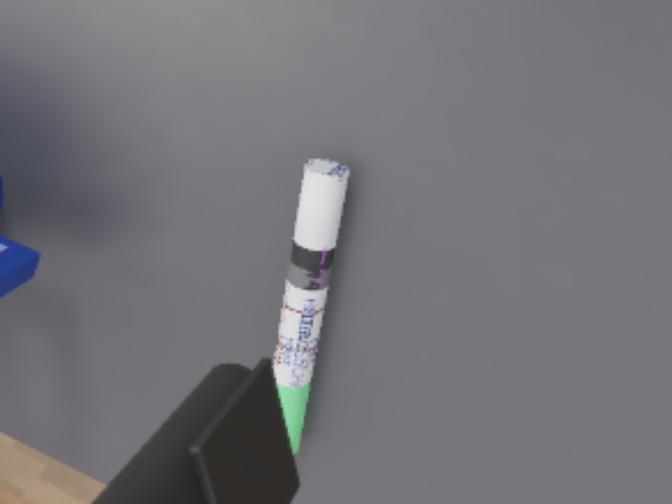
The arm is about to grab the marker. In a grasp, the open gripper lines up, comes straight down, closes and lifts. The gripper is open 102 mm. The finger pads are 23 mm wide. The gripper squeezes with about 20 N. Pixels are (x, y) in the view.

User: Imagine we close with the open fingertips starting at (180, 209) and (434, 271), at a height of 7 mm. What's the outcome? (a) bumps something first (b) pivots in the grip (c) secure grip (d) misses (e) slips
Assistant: c
